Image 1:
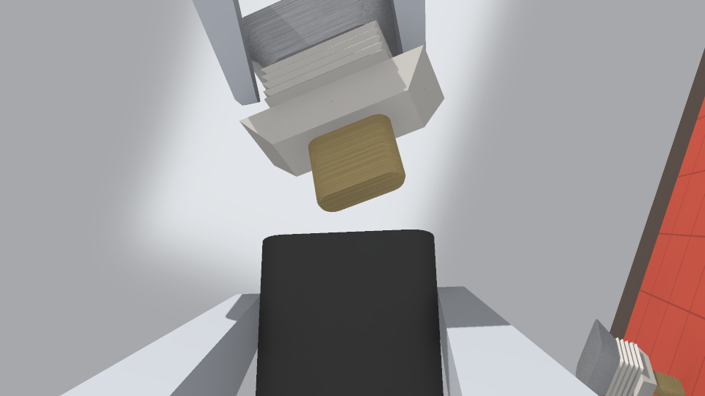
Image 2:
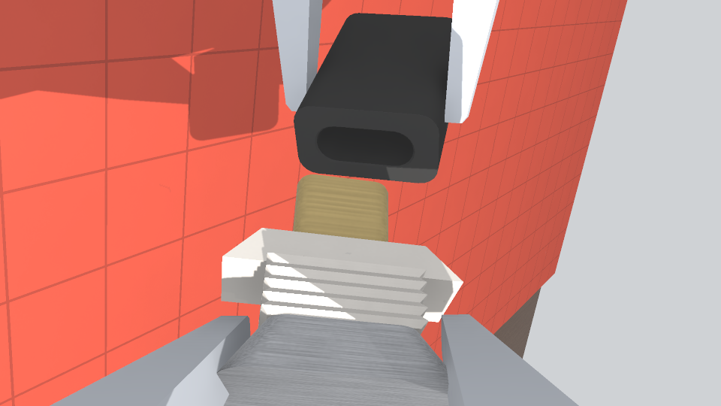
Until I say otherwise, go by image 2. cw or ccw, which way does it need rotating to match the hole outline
ccw
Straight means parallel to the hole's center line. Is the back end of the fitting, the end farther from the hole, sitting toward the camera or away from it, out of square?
Away from it
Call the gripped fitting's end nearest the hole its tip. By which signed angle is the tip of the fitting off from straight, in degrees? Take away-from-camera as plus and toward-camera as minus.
-11°
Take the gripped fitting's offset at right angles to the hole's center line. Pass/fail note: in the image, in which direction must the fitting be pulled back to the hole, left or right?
Right
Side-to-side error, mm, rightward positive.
-1.4 mm
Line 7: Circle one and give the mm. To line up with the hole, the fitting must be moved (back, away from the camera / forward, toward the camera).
Forward, toward the camera, 2.5 mm
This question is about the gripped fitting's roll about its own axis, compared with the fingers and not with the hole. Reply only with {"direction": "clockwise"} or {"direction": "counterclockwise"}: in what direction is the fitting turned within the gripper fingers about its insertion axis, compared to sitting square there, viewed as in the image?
{"direction": "clockwise"}
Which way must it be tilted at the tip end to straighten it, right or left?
right
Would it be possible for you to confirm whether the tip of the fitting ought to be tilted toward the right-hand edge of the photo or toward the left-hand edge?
It ought to be tilted toward the right-hand edge.
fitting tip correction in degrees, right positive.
15
